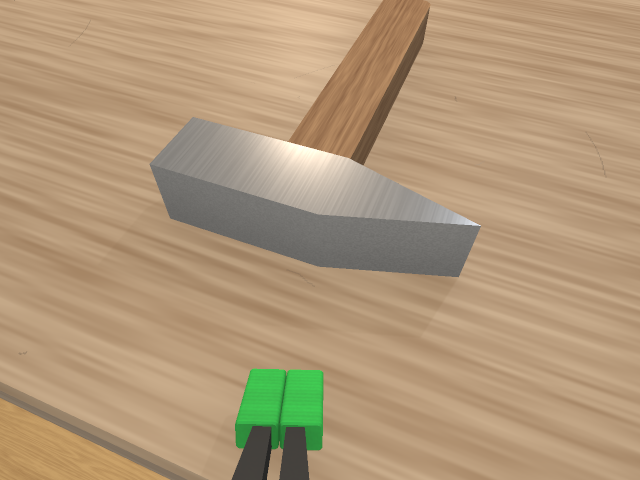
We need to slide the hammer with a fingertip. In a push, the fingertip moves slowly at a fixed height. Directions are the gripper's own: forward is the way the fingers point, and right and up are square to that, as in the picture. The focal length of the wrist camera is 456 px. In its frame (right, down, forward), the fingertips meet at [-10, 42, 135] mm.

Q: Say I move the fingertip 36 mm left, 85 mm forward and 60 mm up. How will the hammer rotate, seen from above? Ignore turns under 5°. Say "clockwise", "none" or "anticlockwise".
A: clockwise

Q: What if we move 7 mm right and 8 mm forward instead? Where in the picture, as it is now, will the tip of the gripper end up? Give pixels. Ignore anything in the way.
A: [311, 365]
